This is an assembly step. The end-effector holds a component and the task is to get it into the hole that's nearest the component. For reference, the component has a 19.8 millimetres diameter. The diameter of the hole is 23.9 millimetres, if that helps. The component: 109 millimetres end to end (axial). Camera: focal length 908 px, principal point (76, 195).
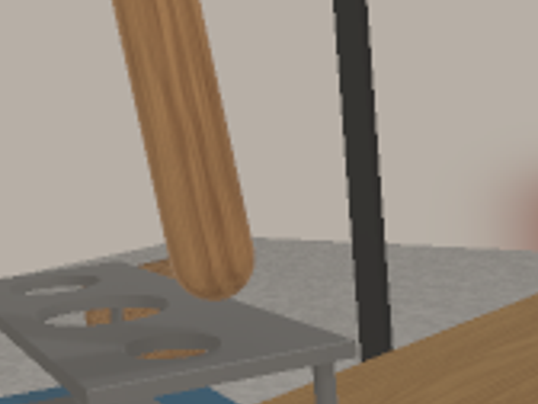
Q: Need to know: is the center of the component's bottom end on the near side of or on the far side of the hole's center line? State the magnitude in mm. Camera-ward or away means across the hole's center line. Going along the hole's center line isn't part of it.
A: Can't tell exactly from this view: somewhere between 6.0 mm to the near side and 8.0 mm to the far side. I'd look again from closer, or from another side.
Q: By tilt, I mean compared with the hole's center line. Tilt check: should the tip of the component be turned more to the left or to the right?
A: left
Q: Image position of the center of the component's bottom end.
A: (221, 298)
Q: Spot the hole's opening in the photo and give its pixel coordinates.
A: (171, 345)
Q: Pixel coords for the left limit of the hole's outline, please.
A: (122, 348)
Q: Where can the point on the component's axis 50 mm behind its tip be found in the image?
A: (175, 90)
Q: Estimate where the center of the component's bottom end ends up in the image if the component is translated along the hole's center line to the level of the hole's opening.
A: (225, 343)
